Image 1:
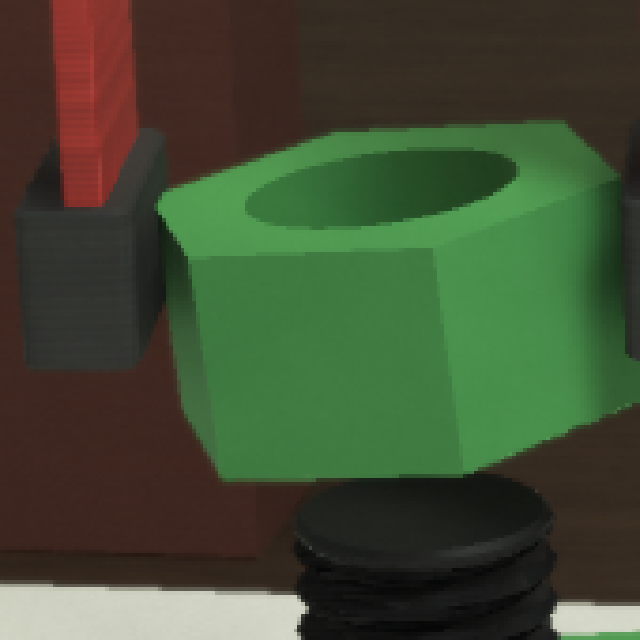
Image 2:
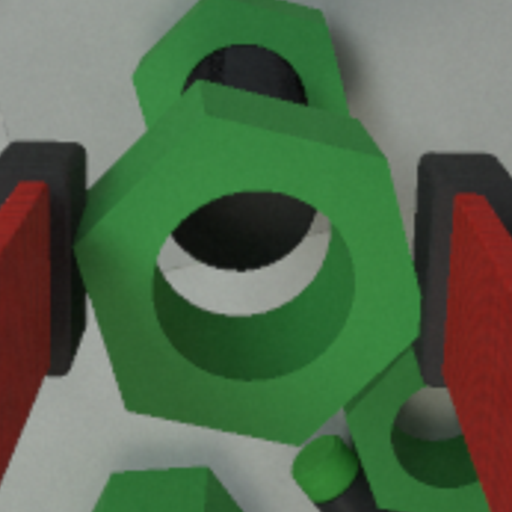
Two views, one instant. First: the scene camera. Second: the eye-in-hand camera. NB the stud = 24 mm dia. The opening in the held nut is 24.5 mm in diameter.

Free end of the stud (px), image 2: (238, 197)
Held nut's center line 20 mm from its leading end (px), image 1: (381, 191)
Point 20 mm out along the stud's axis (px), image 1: (412, 295)
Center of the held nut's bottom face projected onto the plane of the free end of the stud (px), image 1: (416, 501)
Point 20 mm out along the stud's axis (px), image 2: (235, 244)
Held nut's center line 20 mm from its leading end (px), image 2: (253, 286)
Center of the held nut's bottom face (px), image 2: (241, 232)
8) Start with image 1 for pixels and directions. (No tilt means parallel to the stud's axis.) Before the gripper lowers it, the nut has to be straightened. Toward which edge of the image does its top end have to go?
Right
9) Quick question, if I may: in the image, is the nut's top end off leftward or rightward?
It is off 5° leftward.
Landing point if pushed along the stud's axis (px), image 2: (242, 211)
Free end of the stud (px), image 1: (422, 509)
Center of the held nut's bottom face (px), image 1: (412, 405)
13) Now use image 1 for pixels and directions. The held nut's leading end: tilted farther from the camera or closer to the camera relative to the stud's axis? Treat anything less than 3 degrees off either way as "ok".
ok
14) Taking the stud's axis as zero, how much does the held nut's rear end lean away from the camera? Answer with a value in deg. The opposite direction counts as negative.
+1
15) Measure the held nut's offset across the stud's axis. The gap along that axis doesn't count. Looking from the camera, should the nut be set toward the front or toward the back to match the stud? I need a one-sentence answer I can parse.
It should be set toward the front.
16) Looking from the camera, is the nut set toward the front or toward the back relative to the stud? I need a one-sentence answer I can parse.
It is set toward the back.
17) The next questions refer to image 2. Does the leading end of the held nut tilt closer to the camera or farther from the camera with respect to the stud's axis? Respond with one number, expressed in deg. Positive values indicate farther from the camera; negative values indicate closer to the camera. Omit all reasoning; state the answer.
0
